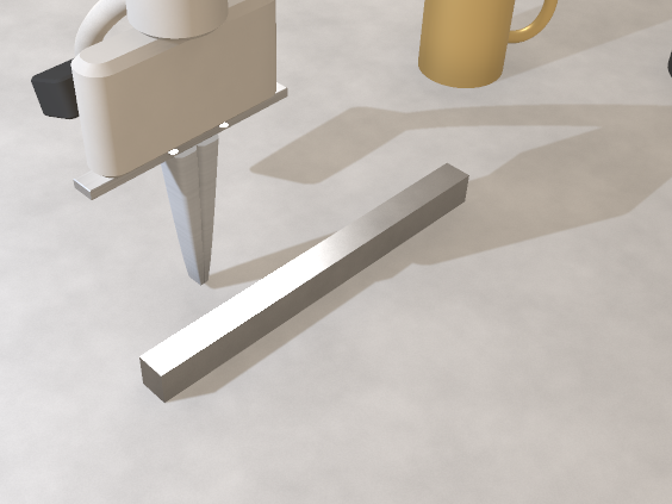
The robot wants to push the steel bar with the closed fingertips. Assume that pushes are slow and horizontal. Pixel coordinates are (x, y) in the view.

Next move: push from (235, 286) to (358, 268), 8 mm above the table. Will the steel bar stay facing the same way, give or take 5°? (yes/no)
yes
